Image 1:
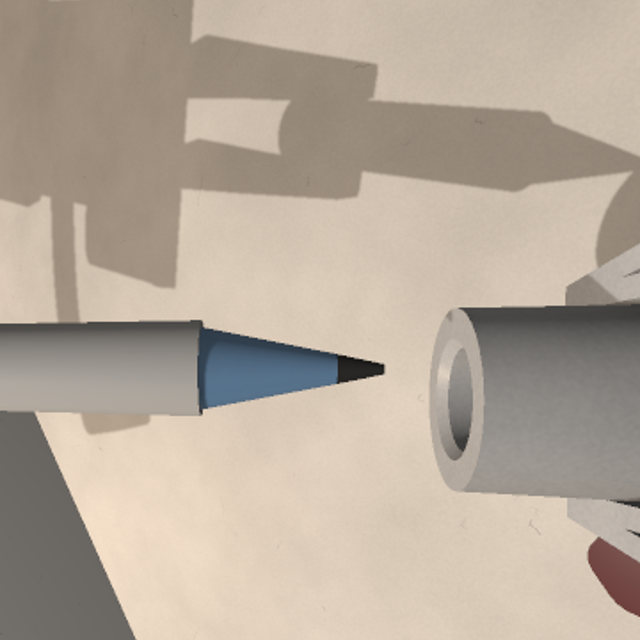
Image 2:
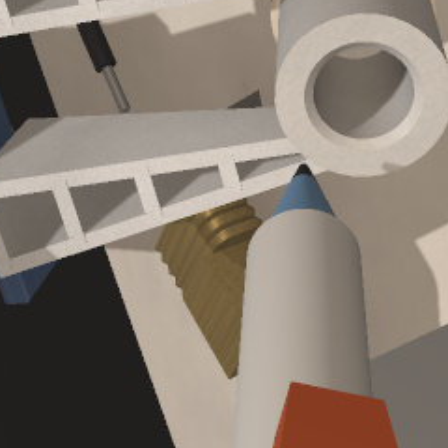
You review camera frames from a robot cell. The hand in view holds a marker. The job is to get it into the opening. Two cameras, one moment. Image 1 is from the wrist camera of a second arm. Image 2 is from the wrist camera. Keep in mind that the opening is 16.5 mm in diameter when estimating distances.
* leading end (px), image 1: (384, 369)
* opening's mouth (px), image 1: (452, 399)
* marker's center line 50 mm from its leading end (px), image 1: (62, 367)
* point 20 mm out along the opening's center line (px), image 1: (317, 397)
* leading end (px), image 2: (303, 167)
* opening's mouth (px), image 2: (364, 97)
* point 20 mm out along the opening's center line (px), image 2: (370, 153)
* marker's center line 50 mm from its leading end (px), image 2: (304, 364)
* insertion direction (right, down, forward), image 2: [0.00, -0.37, 0.93]
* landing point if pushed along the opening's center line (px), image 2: (303, 134)
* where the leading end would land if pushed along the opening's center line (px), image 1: (475, 369)

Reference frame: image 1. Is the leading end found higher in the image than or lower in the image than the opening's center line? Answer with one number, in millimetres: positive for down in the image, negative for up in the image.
-4.5

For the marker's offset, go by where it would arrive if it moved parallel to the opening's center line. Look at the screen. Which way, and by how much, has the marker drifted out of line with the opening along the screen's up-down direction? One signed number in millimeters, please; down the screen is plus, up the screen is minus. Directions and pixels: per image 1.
-4.5 mm

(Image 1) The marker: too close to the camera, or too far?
Too close
